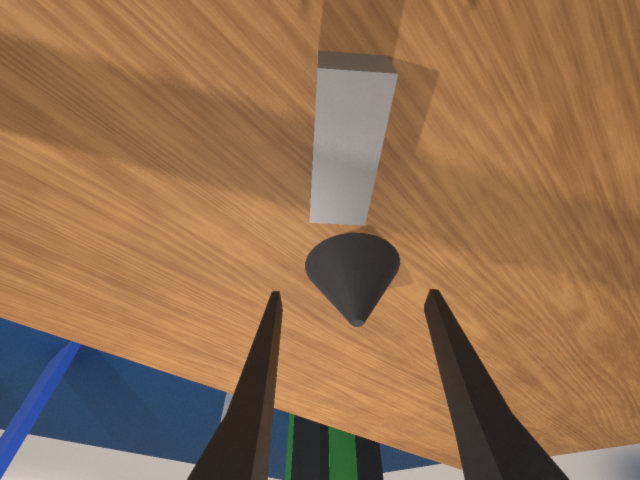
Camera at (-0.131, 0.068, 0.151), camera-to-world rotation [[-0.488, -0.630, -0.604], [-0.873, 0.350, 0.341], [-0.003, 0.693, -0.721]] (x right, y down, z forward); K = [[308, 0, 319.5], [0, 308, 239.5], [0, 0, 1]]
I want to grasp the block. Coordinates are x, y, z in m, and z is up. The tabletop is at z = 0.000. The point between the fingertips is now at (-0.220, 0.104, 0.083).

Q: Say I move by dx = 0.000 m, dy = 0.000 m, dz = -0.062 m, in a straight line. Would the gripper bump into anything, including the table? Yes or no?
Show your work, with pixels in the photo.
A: Path of the gripper's tip: (353, 298) to (344, 198)
Height above the table: 0.083 m to 0.021 m
Nothing is in the way.
Answer: No
